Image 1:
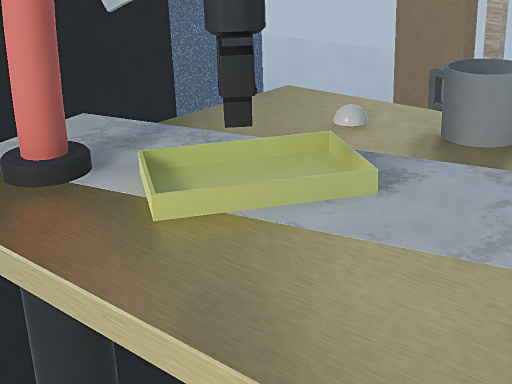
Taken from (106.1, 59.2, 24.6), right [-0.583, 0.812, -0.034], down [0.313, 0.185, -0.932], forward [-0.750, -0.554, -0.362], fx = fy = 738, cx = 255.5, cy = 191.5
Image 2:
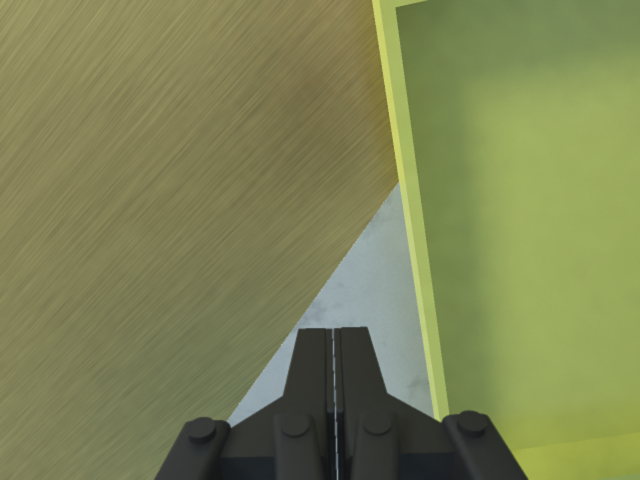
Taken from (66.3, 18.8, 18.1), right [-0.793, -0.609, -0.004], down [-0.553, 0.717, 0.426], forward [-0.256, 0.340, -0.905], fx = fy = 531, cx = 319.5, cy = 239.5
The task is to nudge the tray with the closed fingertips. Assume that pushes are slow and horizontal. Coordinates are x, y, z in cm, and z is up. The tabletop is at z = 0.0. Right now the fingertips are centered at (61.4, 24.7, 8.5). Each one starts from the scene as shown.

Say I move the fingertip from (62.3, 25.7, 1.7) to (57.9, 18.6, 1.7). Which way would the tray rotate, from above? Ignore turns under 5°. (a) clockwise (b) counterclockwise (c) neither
a

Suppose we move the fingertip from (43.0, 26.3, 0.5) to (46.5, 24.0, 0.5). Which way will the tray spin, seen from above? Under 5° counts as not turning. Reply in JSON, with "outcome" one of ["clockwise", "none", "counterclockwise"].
{"outcome": "none"}

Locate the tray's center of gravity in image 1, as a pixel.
(252, 176)

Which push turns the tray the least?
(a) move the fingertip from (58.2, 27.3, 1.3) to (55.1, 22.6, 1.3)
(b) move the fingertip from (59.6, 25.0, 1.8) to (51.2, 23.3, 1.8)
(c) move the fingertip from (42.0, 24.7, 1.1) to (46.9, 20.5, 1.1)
(a)
